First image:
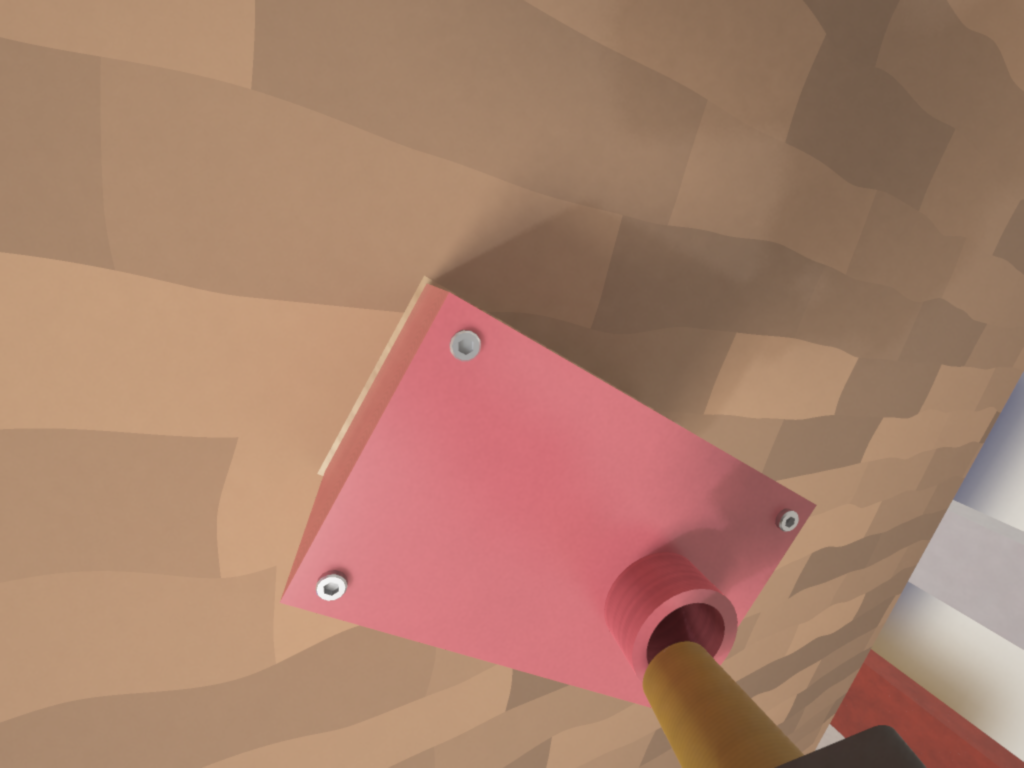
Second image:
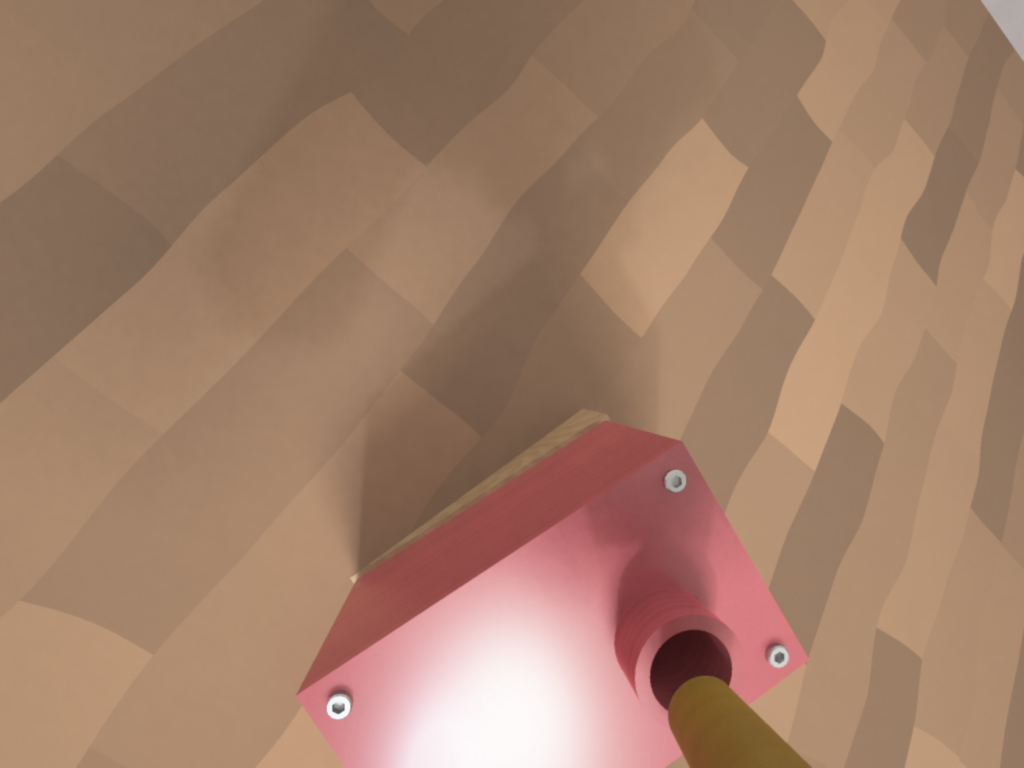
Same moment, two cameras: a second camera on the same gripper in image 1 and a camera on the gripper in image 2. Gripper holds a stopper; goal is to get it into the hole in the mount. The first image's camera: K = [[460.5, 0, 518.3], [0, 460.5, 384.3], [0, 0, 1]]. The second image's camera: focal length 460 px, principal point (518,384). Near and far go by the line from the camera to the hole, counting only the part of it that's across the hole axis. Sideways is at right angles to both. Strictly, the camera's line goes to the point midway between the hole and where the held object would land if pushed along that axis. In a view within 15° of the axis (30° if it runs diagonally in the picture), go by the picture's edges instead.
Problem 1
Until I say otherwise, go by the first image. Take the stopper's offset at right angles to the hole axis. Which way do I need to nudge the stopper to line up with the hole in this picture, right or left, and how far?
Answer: Right, 4 mm
